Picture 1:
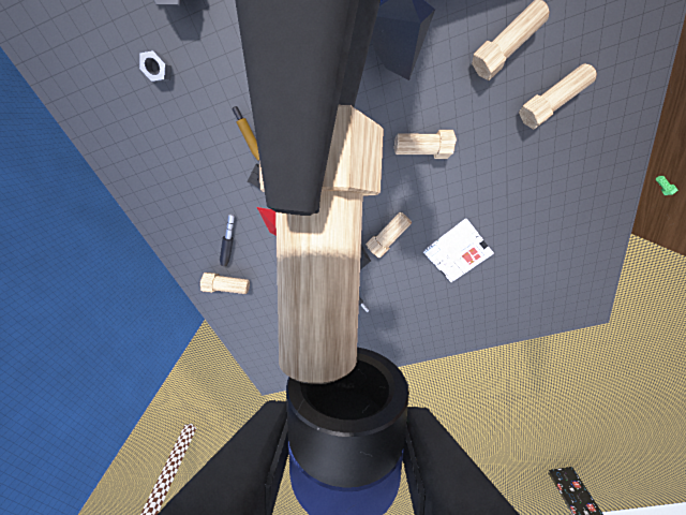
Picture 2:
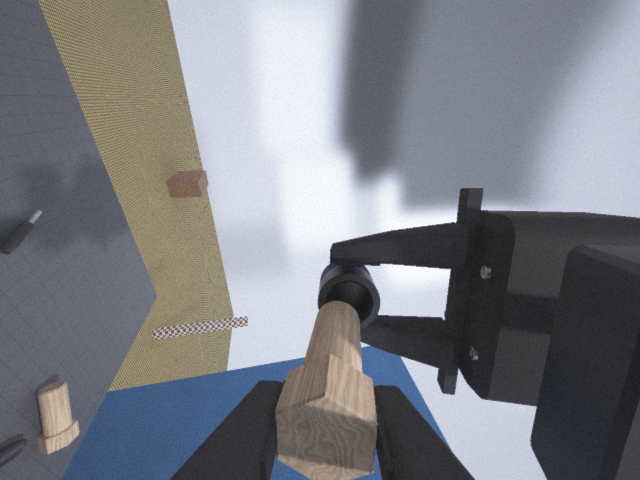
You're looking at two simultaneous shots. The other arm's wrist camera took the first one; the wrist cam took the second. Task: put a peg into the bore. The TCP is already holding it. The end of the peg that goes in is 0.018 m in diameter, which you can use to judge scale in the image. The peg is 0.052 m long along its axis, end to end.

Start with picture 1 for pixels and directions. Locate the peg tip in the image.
[318, 362]
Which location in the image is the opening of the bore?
[347, 380]
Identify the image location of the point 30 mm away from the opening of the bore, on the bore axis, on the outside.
[351, 246]
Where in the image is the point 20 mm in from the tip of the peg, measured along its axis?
[318, 280]
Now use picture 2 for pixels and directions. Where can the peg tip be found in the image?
[337, 319]
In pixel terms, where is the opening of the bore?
[348, 303]
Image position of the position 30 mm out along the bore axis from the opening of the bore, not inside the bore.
[355, 349]
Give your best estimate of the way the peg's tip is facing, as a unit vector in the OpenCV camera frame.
[0.13, -0.20, 0.97]
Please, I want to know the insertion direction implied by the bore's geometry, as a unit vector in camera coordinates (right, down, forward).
[0.05, -0.20, 0.98]
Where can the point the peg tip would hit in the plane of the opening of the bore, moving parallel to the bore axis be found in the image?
[337, 318]
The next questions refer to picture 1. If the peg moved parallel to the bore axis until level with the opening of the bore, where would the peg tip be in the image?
[318, 365]
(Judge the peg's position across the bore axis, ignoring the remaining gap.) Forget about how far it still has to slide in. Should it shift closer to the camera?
Yes
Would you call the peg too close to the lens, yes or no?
No
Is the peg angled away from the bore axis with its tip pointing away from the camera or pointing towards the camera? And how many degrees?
5 degrees towards
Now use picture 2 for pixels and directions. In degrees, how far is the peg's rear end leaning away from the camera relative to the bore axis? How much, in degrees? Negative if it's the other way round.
-1
